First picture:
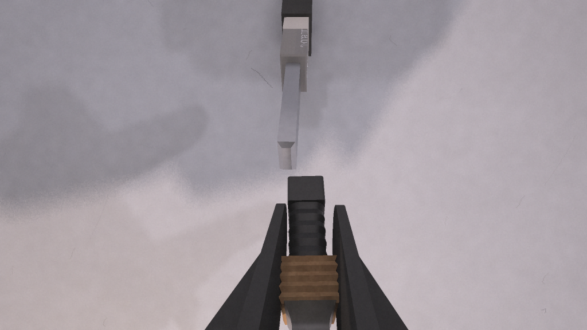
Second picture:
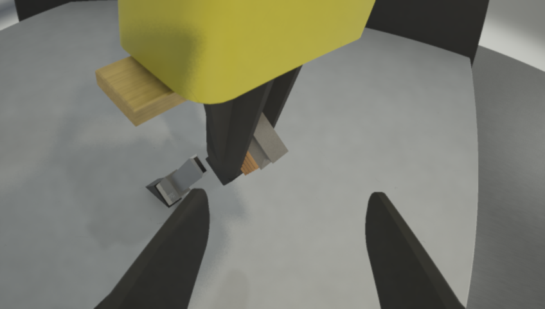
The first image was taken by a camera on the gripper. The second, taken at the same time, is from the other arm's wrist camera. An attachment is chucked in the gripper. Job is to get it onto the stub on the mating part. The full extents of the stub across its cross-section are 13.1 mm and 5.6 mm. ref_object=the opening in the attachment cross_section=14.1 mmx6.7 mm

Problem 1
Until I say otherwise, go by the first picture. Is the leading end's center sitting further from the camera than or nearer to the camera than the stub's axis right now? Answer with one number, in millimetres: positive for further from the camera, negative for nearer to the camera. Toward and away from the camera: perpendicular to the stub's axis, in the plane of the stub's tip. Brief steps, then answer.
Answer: The first picture: leading end at (305, 192), stub at (286, 159)
The second picture: leading end at (220, 167), stub at (200, 164)
Let g be the gap along the axis, d the offset away from the first picture's camera, and s the offset to the right in the first picture
s ≈ 6.6 mm
In the first picture it looks 10.4 mm out along the axis: 0.75 g + 0.66 d - 0.03 s = 10.4
In the second picture it looks 8.9 mm across the axis (down is positive): 0.99 d + 0.17 s = 8.9
Solving: g = 7.2 mm, d = 7.9 mm
Answer: +7.9
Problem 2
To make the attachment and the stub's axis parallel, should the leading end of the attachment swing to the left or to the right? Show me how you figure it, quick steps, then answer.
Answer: Leading end at (305, 192)
30 mm back along its center line: (308, 285)
If it were straight, that would be at (302, 285)
The difference has a component of 6.0 px to the right
At about 3.79 px/mm, that's 6.0 / 3.79 = 1.6 mm
Its back end leans asin(1.6 / 30) = 3° that way, so its leading end points to the left
Answer: Right
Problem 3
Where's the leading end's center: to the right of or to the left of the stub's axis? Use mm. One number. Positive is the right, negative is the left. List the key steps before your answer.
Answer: Leading end at (305, 192), stub at (286, 159)
Gap along the axis ≈ 7.1 mm
Pushed straight on, it lands at (306, 175)
Its miss has a component of 20.0 px to the right
Scale that way ≈ 3.05 px/mm
Offset = 20.0 / 3.05 = 6.6 mm
Answer: +6.6
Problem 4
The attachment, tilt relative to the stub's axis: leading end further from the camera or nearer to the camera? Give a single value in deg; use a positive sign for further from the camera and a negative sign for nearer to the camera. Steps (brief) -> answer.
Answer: Leading end at (305, 192)
30 mm back along its center line: (308, 285)
If it were straight, that would be at (302, 285)
The difference has a component of 0.2 px further from the camera
At about 1.43 px/mm, that's 0.2 / 1.43 = 0.1 mm
Its back end leans asin(0.1 / 30) = 0° that way
Answer: 0
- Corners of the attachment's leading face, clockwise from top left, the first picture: (287, 175), (323, 174), (321, 208), (289, 208)
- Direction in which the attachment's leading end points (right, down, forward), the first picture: [0.00, -0.76, 0.65]
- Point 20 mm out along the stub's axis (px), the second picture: (213, 153)
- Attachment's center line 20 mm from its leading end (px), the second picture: (237, 156)
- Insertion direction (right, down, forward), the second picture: [-0.53, 0.31, 0.79]
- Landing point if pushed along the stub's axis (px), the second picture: (216, 171)
